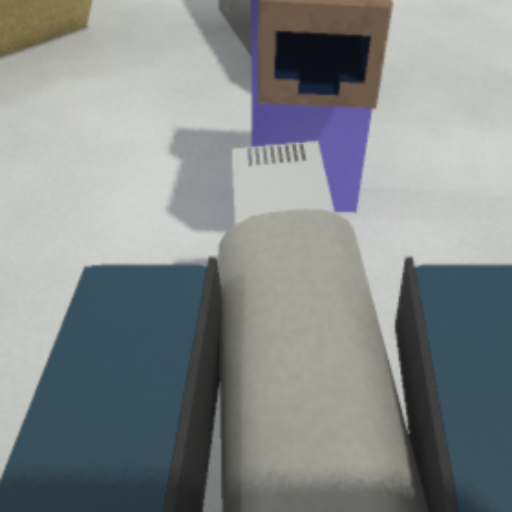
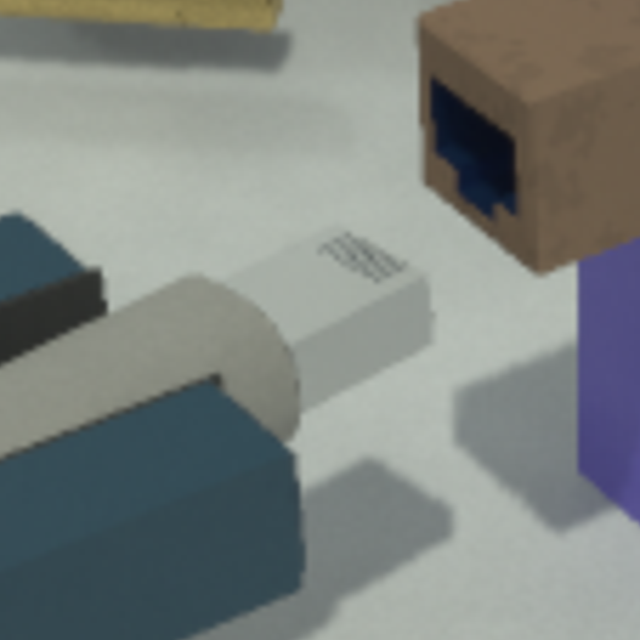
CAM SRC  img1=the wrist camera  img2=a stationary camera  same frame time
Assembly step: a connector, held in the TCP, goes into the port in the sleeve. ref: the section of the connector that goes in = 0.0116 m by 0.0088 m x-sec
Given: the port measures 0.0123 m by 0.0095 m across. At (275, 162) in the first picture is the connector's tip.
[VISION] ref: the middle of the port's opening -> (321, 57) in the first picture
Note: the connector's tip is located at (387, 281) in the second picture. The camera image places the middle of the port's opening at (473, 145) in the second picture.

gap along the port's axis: 5.2 mm
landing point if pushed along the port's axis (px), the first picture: (277, 138)
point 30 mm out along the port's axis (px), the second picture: (138, 268)

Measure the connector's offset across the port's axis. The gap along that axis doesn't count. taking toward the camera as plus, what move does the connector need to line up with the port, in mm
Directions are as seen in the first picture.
+13.8 mm
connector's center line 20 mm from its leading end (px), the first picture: (292, 281)
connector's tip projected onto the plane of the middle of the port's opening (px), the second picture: (441, 261)

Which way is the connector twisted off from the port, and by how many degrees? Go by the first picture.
Counterclockwise, 3°

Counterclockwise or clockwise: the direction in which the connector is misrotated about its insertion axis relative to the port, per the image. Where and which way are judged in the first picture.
counterclockwise
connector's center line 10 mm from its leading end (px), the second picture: (291, 330)

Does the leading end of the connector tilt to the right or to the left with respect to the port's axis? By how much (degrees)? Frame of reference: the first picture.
8° left

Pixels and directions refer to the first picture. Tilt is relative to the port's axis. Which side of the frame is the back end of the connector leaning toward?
Right
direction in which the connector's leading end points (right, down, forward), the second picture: [0.75, -0.32, 0.57]
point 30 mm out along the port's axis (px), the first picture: (326, 229)
